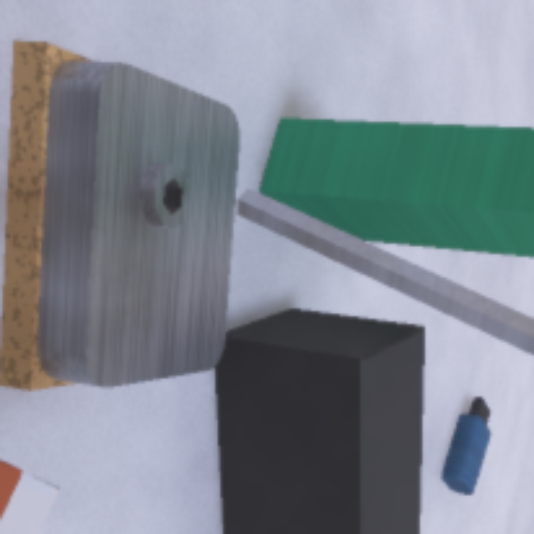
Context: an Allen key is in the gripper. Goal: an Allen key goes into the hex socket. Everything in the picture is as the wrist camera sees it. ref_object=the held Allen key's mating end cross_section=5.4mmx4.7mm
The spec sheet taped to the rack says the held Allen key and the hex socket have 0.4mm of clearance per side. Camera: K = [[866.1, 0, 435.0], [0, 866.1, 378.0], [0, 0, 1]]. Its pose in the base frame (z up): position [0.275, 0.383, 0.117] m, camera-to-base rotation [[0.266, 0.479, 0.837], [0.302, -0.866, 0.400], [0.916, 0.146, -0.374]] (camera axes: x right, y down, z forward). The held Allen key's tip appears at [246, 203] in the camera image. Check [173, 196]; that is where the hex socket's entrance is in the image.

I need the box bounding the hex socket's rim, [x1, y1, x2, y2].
[163, 178, 182, 214]
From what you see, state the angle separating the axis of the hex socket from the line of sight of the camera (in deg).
58 deg
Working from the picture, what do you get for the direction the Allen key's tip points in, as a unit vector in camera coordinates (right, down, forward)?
[-0.81, -0.42, 0.41]
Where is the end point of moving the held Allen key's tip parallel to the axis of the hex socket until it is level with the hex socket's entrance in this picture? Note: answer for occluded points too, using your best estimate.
[172, 196]
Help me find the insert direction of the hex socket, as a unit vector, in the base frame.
[-0.11, -0.07, -0.99]
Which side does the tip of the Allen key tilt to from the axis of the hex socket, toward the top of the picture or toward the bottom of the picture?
Up
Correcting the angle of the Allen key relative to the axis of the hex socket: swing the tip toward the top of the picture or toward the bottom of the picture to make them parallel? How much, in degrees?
Down, 15 deg
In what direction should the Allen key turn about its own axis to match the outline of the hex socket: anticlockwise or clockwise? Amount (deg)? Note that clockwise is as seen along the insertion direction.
Can't tell exactly from this view: probably between 31 deg clockwise and 3 deg anticlockwise. A closer look or another angle would help.
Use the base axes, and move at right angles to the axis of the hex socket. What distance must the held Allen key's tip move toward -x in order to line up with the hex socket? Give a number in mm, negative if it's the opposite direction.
-0.1
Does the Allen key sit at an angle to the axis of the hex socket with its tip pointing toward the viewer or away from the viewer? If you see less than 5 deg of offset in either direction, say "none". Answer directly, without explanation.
Away
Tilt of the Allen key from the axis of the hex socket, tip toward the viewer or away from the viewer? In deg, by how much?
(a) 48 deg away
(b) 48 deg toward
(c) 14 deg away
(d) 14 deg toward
c
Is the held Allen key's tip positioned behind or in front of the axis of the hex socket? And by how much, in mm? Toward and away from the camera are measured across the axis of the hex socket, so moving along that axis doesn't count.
In front, 0.1 mm
